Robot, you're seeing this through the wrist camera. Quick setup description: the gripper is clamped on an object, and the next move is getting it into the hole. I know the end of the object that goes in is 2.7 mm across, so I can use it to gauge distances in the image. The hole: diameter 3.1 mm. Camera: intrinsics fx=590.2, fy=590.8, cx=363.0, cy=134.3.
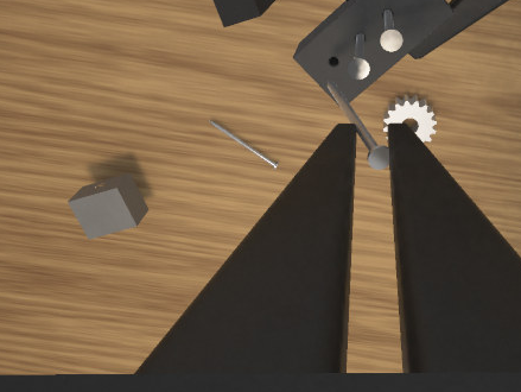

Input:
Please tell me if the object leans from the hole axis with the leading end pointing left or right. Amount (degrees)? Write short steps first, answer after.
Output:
Leading end at (328, 80)
50 mm back along its center line: (377, 153)
If it were straight, that would be at (314, 146)
The difference has a component of 63.1 px right
At about 4.25 px/mm, that's 63.1 / 4.25 = 14.8 mm
Its tail end leans asin(14.8 / 50) = 17° that way, so its leading end points left
Answer: 17 deg left
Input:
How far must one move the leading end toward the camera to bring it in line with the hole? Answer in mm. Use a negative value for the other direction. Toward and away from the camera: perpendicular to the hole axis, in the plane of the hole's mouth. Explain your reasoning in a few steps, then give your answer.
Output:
Leading end at (328, 80), hole at (333, 61)
Gap along the axis ≈ 13.0 mm
Pushed straight in, it lands at (330, 68)
Its miss has a component of 7.4 px away from the camera
Scale that way ≈ 2.92 px/mm
Offset = 7.4 / 2.92 = 2.5 mm
Answer: 2.5
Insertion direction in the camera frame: [0.01, -0.39, 0.92]
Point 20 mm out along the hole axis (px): (330, 80)
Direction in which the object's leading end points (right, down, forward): [-0.28, -0.43, 0.86]
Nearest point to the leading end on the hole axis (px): (331, 73)
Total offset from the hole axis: 2.6 mm
